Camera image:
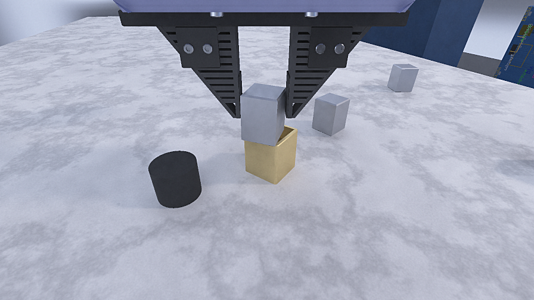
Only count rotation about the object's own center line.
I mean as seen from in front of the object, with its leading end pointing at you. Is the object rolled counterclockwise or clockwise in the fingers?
counterclockwise
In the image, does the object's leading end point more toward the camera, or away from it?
away
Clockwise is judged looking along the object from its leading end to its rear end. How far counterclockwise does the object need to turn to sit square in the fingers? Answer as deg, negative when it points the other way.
-18
